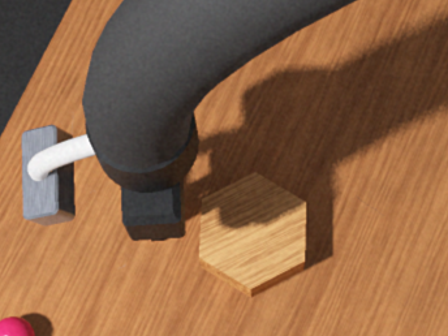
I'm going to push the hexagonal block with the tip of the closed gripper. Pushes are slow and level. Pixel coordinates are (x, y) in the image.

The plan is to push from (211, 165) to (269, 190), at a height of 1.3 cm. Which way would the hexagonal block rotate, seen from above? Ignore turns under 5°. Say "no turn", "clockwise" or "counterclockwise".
clockwise
